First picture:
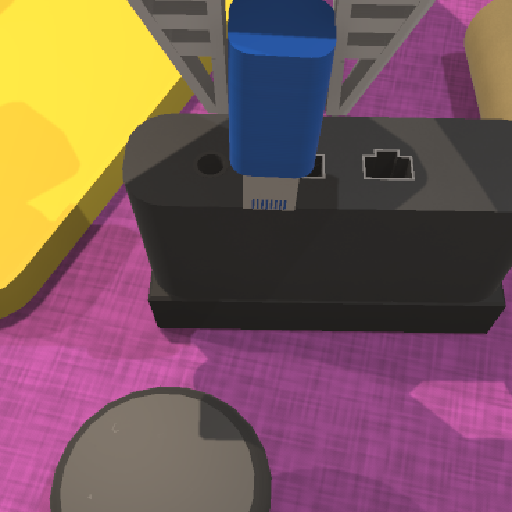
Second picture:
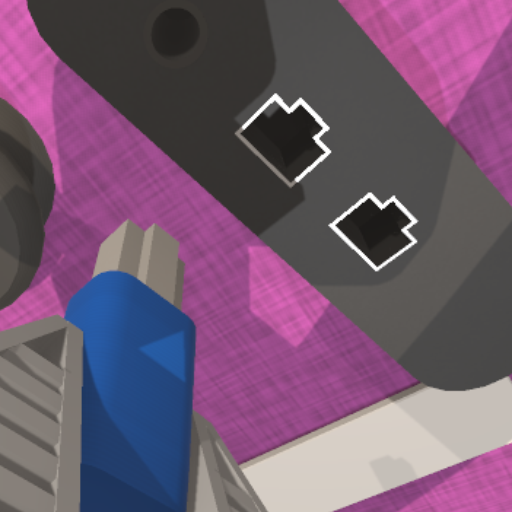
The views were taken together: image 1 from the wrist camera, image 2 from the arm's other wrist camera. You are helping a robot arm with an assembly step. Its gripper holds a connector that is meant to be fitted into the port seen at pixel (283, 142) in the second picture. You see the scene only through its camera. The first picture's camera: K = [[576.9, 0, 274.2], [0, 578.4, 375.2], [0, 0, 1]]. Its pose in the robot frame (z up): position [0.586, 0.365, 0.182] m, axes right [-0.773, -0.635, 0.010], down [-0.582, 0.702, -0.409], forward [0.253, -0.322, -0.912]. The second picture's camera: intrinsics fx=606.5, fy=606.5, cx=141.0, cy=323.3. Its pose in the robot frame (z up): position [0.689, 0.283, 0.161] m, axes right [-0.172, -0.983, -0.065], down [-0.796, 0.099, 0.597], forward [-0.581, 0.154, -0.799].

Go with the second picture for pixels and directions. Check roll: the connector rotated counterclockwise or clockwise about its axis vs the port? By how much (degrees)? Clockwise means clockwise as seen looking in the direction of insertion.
0 deg

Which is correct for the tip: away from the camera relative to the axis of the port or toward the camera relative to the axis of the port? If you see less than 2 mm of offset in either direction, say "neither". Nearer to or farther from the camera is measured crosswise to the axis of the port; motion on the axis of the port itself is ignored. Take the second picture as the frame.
away

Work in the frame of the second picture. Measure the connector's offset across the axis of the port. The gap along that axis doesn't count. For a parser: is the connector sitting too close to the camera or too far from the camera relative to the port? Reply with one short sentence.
It is too far from the camera.

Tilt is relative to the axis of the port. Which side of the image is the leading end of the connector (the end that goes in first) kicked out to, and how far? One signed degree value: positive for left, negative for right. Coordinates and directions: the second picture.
-3°

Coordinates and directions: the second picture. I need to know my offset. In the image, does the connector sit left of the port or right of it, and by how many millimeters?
Left of it, 23.0 mm

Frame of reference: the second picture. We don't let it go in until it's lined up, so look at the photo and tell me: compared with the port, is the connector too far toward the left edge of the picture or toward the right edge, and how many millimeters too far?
Toward the left edge, 23.0 mm

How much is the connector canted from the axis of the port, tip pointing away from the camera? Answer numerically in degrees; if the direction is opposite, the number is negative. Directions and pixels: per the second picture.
-6
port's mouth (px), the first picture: (299, 166)
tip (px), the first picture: (268, 197)
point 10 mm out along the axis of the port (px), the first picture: (301, 136)
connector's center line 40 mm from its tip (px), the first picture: (280, 48)
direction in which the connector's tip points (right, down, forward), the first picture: [-0.06, 0.31, 0.95]
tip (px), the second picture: (143, 252)
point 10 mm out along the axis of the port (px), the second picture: (291, 167)
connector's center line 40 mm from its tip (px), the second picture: (106, 476)
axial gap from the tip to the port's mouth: 14.5 mm
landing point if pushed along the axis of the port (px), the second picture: (148, 210)
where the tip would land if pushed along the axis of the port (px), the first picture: (268, 238)

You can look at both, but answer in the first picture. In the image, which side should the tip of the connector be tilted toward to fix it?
Right

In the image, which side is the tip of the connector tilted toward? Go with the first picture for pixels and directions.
Left

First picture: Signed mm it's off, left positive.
7.2 mm

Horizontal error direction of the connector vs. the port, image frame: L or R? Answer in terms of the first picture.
L

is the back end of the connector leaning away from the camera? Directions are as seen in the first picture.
no

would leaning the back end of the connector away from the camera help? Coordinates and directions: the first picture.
yes
